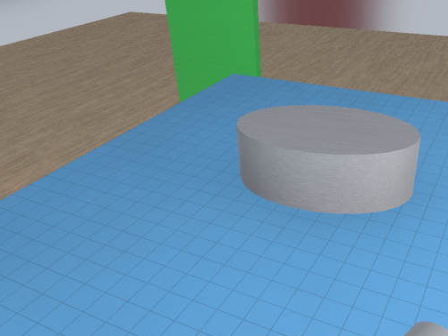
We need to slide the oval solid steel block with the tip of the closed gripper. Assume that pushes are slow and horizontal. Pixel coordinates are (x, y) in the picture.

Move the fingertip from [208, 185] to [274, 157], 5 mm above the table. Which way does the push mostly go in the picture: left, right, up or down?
right

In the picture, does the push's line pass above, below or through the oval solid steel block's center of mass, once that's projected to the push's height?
Above it

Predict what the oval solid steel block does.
It slides, and turns clockwise by about 30° (seen from above).
